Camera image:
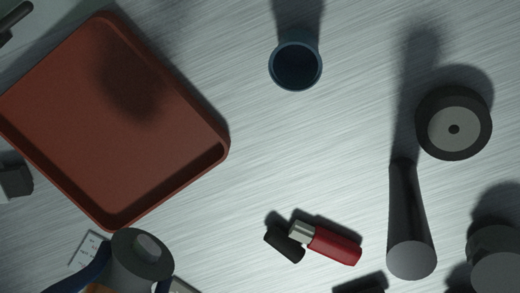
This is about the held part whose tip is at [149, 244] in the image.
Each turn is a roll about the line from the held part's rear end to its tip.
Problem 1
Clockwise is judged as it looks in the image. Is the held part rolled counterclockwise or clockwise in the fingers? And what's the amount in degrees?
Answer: 28° clockwise

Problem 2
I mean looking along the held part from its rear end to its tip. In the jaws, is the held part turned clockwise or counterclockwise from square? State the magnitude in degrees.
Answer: 28° counterclockwise

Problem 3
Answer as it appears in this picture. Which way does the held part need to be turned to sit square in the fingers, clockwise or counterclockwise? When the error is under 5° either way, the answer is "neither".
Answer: Counterclockwise

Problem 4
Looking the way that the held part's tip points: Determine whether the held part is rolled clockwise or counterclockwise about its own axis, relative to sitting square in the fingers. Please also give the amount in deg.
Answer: 28° counterclockwise
